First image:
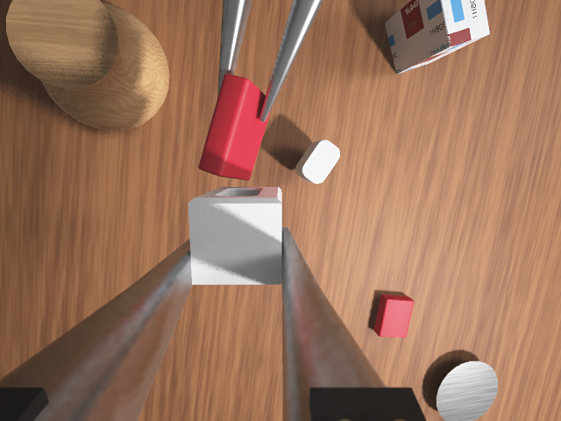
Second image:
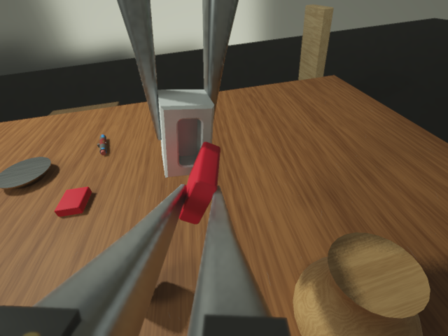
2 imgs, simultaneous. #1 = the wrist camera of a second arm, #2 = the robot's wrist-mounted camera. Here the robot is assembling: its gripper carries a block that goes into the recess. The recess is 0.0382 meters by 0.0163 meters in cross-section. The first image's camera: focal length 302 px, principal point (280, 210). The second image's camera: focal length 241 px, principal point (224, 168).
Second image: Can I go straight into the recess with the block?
Not yet. Swing the block's rear end 17 degrees to the right and 5 degrees away from the viewer, pivoting on its leading end. Turn it 18 degrees anticlockwise, as seen from its rear end. Move the block 5.3 mm to the left and 14.6 mm toward the viewer. Then push it straight in.

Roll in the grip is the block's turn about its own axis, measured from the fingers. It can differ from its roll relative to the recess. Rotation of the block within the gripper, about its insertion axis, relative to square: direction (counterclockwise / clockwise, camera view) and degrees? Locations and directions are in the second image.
clockwise, 22°

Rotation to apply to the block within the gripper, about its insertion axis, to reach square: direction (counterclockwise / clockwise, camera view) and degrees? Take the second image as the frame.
counterclockwise, 22°
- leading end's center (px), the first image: (225, 175)
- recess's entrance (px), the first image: (241, 191)
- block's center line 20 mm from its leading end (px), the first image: (237, 137)
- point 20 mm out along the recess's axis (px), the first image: (240, 148)
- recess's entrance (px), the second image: (190, 144)
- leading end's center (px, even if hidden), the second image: (204, 162)
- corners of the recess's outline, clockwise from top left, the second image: (177, 120), (201, 119), (200, 165), (179, 166)
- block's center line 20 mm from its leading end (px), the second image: (201, 179)
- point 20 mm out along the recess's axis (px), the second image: (195, 159)
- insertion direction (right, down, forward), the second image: [-0.27, -0.57, 0.77]
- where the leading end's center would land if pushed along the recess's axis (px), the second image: (202, 157)
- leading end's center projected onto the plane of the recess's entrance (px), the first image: (226, 189)

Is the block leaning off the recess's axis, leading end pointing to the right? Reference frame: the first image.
no
